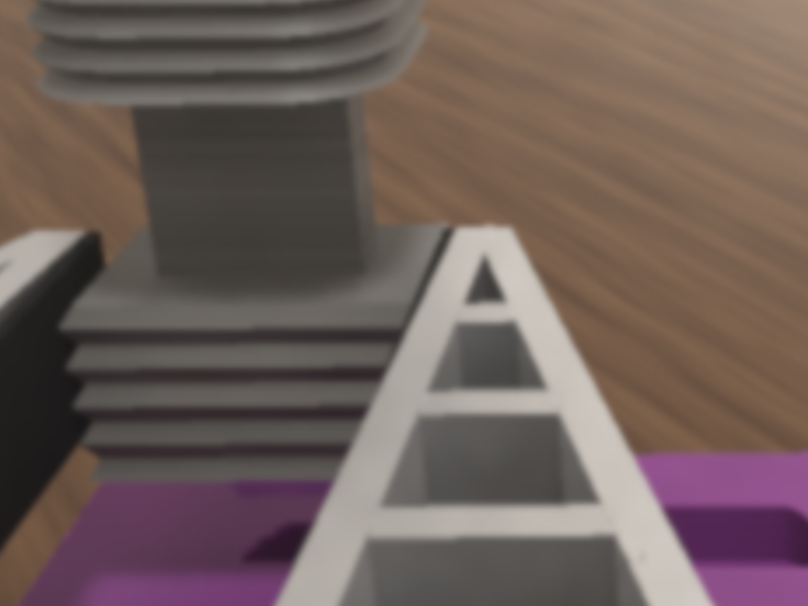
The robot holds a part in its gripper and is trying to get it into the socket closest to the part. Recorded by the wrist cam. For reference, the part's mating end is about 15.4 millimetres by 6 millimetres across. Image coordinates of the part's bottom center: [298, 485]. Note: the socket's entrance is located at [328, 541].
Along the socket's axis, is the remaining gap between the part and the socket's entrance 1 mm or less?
no
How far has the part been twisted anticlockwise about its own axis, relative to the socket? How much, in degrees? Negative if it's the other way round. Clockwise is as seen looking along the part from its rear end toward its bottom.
0
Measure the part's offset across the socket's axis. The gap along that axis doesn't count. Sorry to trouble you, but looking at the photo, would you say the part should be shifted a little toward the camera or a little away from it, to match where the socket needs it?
toward
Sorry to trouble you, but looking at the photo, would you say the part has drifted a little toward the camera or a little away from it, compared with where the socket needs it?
away
